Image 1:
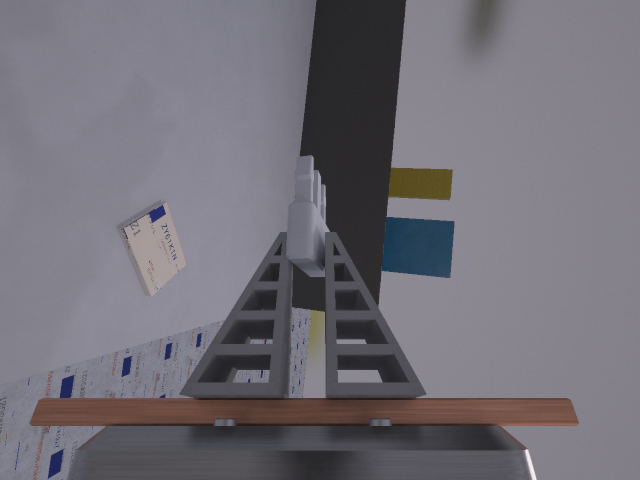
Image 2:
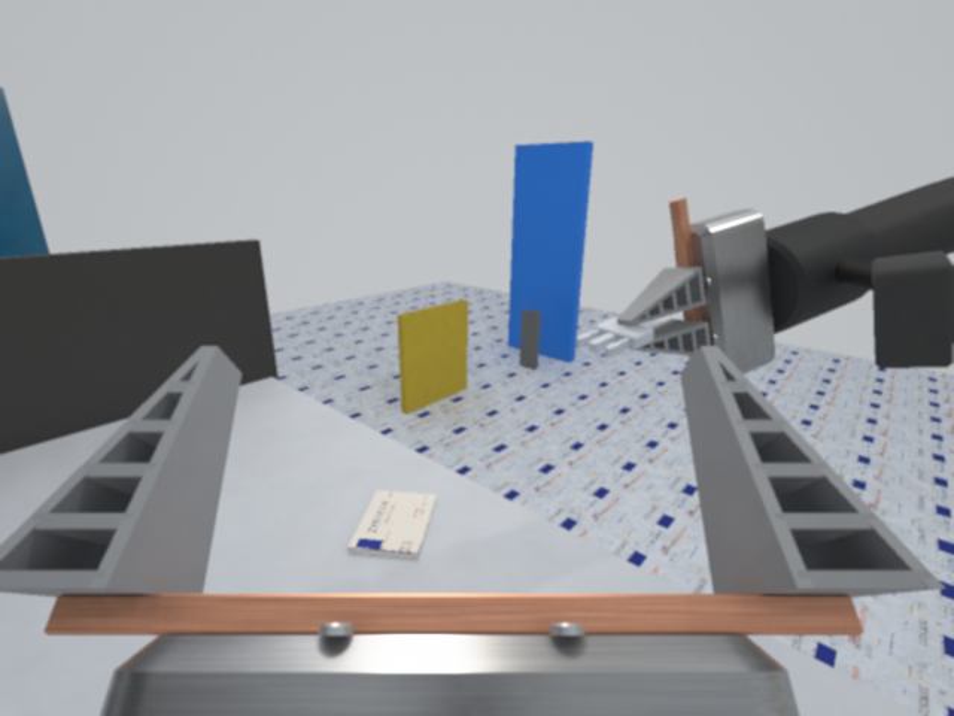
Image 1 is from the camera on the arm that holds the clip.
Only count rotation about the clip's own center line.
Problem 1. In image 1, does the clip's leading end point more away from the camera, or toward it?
away
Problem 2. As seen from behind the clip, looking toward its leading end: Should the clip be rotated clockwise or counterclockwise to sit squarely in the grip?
clockwise
